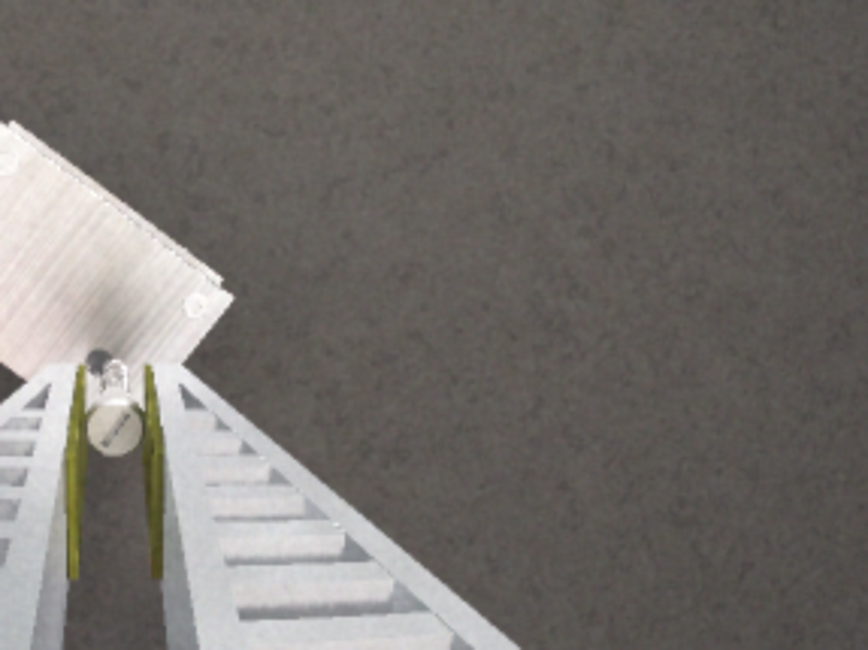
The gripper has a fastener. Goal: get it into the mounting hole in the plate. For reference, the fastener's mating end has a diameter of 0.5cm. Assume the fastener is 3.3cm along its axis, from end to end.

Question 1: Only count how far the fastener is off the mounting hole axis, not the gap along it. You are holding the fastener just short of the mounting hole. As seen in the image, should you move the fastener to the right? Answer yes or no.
No
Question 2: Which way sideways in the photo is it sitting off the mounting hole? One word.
right
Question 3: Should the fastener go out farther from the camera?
No
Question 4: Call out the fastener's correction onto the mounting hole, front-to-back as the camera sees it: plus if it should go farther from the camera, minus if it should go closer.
-1.2 mm
